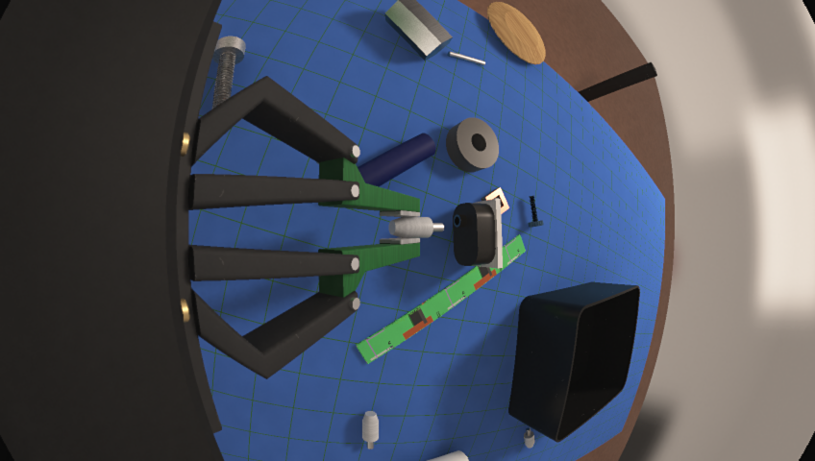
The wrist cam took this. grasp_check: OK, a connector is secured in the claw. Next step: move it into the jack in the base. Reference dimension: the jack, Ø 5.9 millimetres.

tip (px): [442, 227]
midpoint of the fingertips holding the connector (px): [409, 227]
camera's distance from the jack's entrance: 19.2 cm
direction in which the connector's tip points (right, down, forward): [0.86, 0.00, 0.52]
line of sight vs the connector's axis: 52°
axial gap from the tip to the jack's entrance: 18.6 mm
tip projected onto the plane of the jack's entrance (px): [466, 227]
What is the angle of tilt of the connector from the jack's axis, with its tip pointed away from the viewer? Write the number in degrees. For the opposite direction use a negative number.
7
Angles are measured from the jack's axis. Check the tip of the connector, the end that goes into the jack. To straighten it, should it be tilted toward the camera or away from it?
Toward the camera
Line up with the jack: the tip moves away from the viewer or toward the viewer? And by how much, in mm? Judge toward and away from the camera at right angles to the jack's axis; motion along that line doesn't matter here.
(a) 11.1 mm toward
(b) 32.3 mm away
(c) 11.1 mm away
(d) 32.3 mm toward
c
